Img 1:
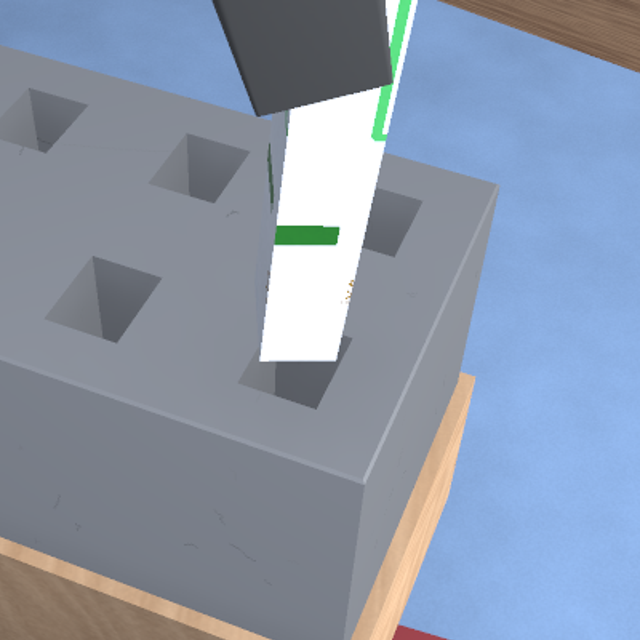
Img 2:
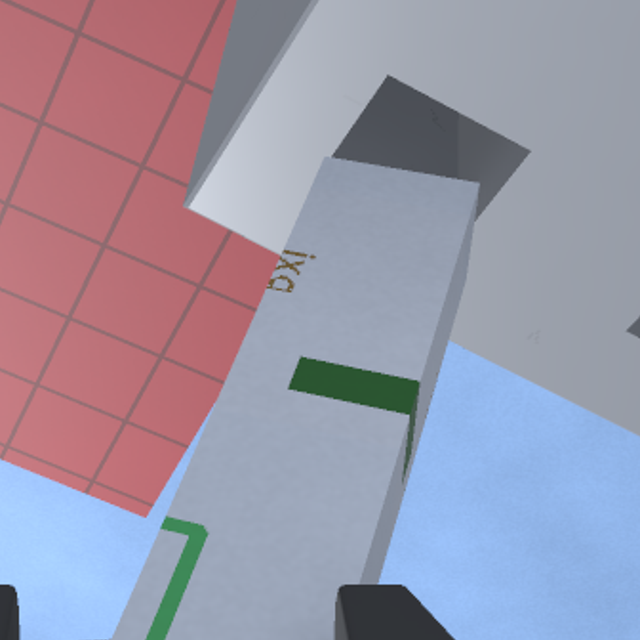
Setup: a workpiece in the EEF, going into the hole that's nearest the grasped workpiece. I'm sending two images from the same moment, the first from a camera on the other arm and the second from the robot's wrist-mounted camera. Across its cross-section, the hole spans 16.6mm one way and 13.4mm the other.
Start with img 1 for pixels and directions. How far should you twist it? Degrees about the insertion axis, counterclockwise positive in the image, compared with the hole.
-27
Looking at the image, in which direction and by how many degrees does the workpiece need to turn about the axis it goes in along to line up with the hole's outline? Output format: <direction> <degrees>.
clockwise 27
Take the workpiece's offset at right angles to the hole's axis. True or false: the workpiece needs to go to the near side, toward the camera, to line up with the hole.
False
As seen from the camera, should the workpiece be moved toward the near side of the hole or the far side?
far
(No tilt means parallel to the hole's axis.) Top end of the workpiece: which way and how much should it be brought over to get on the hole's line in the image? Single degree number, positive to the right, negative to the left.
-4°
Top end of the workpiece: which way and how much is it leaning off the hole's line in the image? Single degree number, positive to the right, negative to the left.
4°
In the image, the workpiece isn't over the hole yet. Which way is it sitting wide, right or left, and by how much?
Left, 0.6 mm
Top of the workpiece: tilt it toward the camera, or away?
Away
